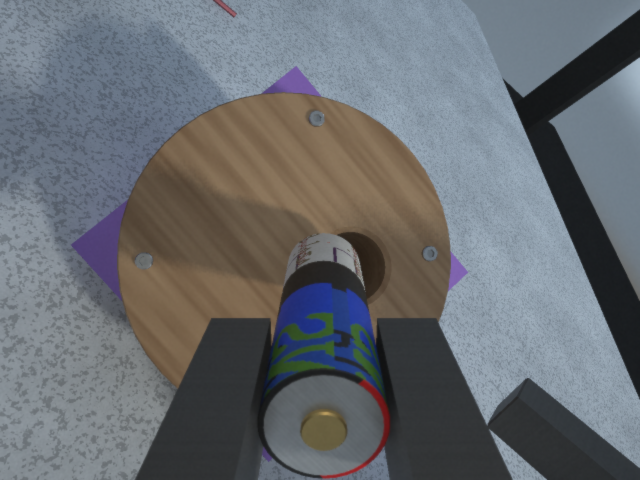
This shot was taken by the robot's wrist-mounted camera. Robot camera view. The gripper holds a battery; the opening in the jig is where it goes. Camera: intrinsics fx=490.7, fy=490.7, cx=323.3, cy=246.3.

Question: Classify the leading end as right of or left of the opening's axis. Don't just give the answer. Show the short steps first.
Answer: Leading end at [323, 267], opening at [351, 267]
Gap along the axis ≈ 7.9 mm
Pushed straight in, it lands at [319, 267]
Its miss has a component of 32.5 px left
Scale that way ≈ 3.17 px/mm
Offset = 32.5 / 3.17 = 10.3 mm
=> Left

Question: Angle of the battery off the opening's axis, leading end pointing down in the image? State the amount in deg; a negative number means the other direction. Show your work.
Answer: Leading end at [323, 267]
50 mm back along its center line: [323, 359]
If it were straight, that would be at [367, 266]
The difference has a component of 94.1 px down in the image
At about 5.19 px/mm, that's 94.1 / 5.19 = 18.1 mm
Its rear end leans asin(18.1 / 50) = 21° that way, so its leading end points up in the image
=> -21

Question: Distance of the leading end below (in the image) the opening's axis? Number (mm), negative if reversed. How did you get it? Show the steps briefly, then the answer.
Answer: Leading end at [323, 267], opening at [351, 267]
Gap along the axis ≈ 7.9 mm
Pushed straight in, it lands at [319, 267]
Its miss has a component of 0.3 px up in the image
Scale that way ≈ 3.23 px/mm
Offset = 0.3 / 3.23 = 0.1 mm
=> -0.1

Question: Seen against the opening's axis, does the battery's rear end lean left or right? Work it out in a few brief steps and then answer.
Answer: Leading end at [323, 267]
50 mm back along its center line: [323, 359]
If it were straight, that would be at [367, 266]
The difference has a component of 39.6 px left
At about 5.05 px/mm, that's 39.6 / 5.05 = 7.8 mm
Its rear end leans asin(7.8 / 50) = 9° that way, so its leading end points right
=> Left

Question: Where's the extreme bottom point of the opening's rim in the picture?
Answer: [352, 303]

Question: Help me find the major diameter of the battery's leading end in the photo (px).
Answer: 72

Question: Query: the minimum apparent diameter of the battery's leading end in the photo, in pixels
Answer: 67

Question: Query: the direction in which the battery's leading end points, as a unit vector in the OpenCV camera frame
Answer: [0.00, -0.32, 0.95]

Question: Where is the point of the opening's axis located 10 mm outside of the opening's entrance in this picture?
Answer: [359, 267]
